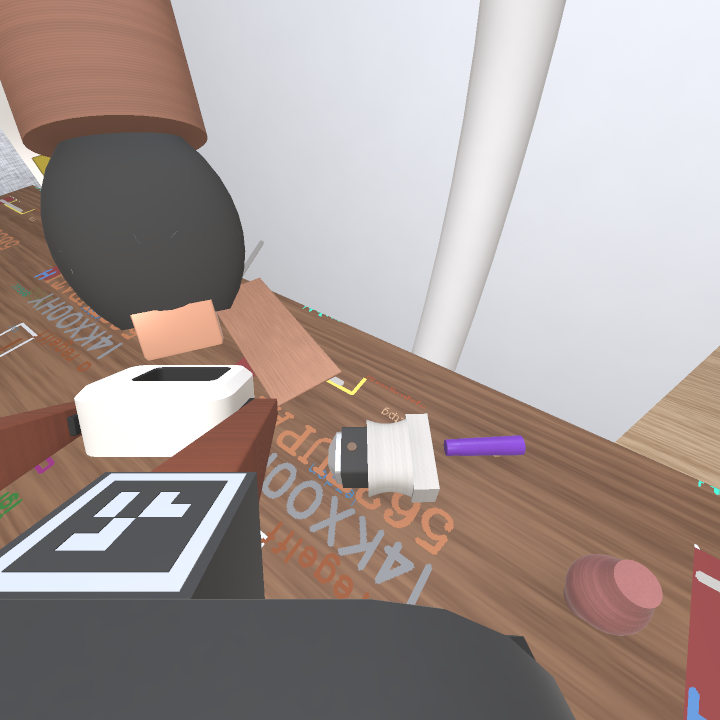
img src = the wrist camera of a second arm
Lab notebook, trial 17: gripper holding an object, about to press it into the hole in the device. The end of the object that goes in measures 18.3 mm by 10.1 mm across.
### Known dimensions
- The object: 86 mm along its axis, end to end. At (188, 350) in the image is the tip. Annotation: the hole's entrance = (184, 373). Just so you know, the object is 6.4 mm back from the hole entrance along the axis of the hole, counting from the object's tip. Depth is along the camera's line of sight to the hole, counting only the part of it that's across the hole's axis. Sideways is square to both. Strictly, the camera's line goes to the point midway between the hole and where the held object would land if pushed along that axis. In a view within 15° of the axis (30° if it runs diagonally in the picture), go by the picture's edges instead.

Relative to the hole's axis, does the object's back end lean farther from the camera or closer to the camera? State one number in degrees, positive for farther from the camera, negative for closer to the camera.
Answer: 6.6
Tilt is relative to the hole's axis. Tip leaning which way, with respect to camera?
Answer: Toward the camera.
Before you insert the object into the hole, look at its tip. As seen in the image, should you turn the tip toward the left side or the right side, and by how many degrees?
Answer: The left side, 9.3 degrees
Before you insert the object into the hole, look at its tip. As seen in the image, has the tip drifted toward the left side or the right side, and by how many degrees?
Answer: The right side, 9.3 degrees
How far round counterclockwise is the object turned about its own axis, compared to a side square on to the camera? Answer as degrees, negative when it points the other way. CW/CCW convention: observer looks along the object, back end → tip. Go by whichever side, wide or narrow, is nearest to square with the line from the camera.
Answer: -7.6
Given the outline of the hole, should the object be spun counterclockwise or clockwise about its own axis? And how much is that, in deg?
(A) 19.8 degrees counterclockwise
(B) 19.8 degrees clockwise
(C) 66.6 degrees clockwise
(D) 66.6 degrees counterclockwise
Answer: B
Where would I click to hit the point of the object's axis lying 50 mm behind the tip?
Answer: (122, 139)
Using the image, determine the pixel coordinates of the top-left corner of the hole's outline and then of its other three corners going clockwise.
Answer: (130, 380), (158, 367), (231, 367), (214, 380)
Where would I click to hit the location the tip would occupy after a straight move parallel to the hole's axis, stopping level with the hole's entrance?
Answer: (191, 373)
